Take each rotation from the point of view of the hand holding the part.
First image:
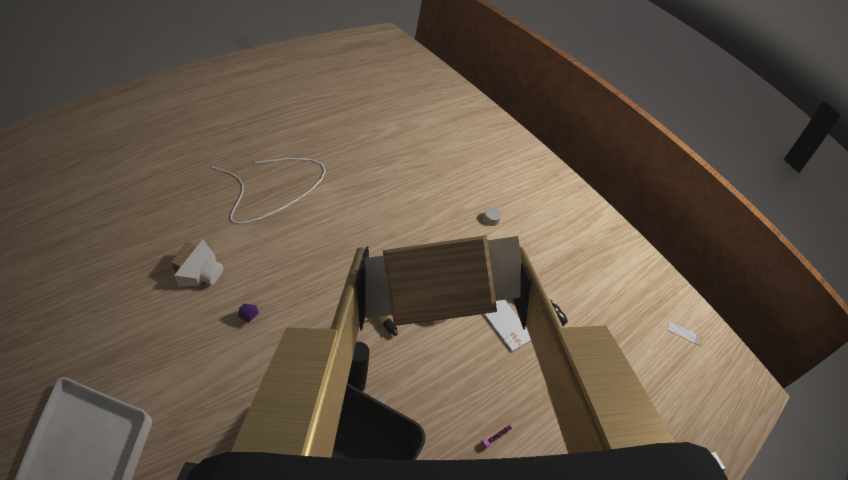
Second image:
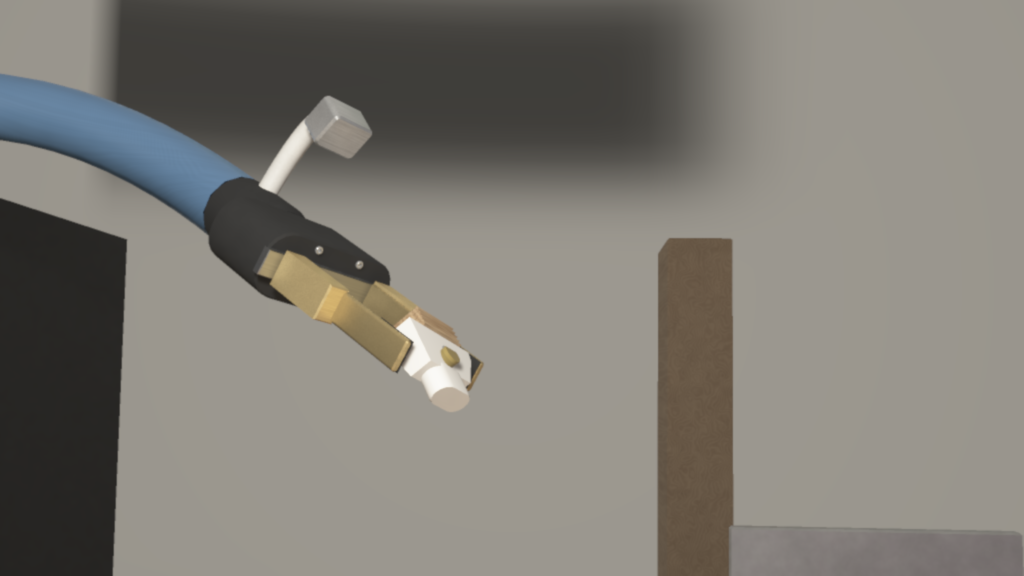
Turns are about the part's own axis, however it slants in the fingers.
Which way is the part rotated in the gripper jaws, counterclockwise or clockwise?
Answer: counterclockwise
